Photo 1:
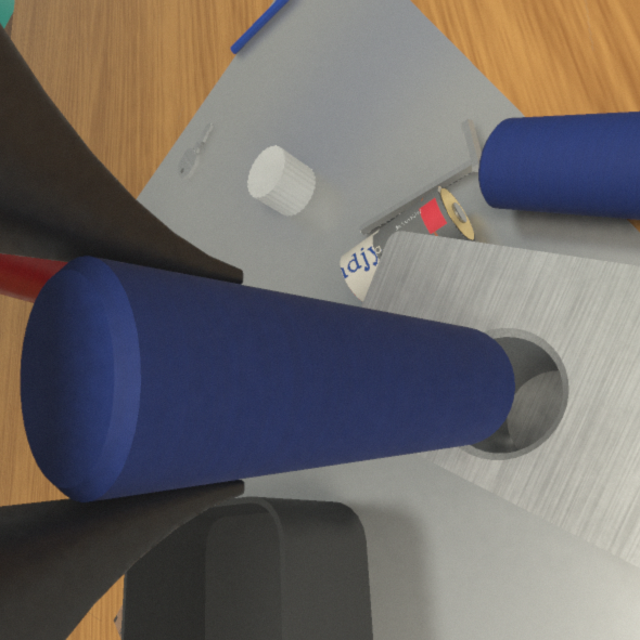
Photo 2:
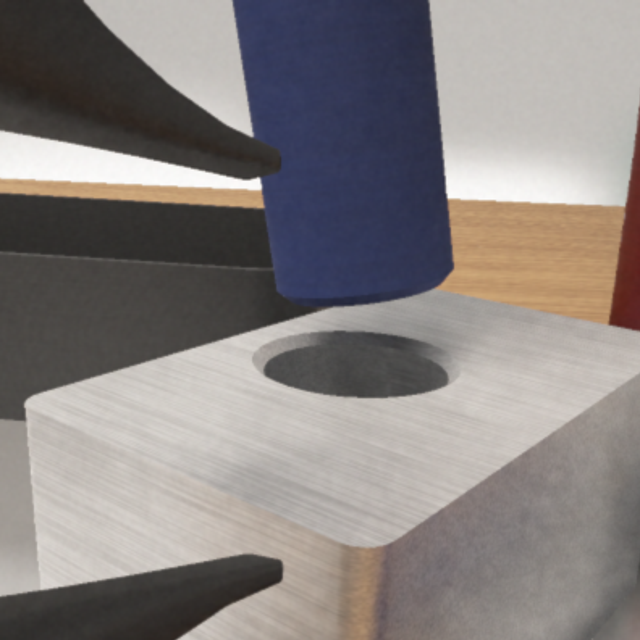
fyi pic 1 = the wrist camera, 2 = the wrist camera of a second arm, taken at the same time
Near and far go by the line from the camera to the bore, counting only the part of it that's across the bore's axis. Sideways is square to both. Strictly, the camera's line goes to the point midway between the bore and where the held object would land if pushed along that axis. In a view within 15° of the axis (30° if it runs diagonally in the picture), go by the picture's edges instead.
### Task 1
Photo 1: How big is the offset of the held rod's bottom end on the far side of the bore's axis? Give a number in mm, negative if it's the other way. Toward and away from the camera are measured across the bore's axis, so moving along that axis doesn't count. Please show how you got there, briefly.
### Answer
Photo 1: tip at (458, 386), bore at (496, 393)
Photo 2: tip at (366, 288), bore at (356, 360)
Let g be the gap along the axis, d the offset away from photo 1's camera, and s the offset downward in photo 1
s ≈ 2.2 mm
In photo 1 it looks 9.1 mm out along the axis: 0.43 g + 0.9 d - 0.01 s = 9.1
In photo 2 it looks 12.7 mm out along the axis: 0.95 g + 0.25 d + 0.19 s = 12.7
Solving: g = 11.7 mm, d = 4.5 mm
Final answer: 4.5
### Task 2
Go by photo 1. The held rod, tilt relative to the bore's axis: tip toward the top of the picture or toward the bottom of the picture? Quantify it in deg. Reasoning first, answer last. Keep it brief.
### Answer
Tip at (458, 386)
50 mm back along its center line: (337, 384)
If it were straight, that would be at (338, 339)
The difference has a component of 41.7 px toward the bottom of the picture
At about 5.09 px/mm, that's 41.7 / 5.09 = 8.2 mm
Its tail end leans asin(8.2 / 50) = 9° that way, so its tip points toward the top of the picture
Final answer: 9° up
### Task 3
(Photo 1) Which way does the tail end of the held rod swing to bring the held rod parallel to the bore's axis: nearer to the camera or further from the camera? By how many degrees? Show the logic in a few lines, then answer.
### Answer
Tip at (458, 386)
50 mm back along its center line: (337, 384)
If it were straight, that would be at (338, 339)
The difference has a component of 14.0 px nearer to the camera
At about 3.84 px/mm, that's 14.0 / 3.84 = 3.6 mm
Its tail end leans asin(3.6 / 50) = 4° that way, so its tip points further from the camera
Final answer: 4° further
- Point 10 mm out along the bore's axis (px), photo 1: (479, 386)
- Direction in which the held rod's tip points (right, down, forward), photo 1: [0.70, 0.00, 0.71]
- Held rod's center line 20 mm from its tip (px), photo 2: (351, 171)
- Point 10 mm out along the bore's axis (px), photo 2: (359, 305)
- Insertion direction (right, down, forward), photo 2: [-0.04, 0.94, 0.34]
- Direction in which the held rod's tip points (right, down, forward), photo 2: [0.13, 0.95, 0.29]
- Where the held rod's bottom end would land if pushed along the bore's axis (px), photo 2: (362, 352)
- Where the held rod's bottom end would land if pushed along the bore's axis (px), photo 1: (478, 394)
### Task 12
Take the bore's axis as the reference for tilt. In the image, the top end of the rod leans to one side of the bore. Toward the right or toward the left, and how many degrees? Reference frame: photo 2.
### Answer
Toward the left, 10°
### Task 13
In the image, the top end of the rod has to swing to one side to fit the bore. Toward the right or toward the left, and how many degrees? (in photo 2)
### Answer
Toward the right, 10°
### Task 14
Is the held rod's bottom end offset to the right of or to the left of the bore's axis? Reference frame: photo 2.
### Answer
Right
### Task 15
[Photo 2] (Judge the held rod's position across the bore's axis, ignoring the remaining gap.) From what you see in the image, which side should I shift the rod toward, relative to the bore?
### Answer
The left
